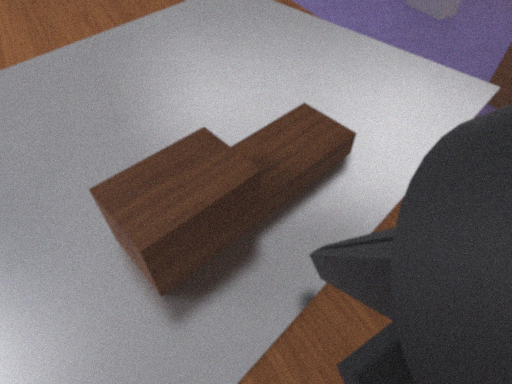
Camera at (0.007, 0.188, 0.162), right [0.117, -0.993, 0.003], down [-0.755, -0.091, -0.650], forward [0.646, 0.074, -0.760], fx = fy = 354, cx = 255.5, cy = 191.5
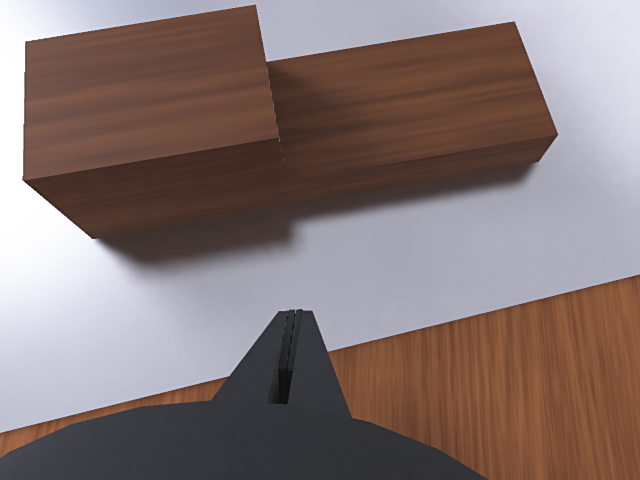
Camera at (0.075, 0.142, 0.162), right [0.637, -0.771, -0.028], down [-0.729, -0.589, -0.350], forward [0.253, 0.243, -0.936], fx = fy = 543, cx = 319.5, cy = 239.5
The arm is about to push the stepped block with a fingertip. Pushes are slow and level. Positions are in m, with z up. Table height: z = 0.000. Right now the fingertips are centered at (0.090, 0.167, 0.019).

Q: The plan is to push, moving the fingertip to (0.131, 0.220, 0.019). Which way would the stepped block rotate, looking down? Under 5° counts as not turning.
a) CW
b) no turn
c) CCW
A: b
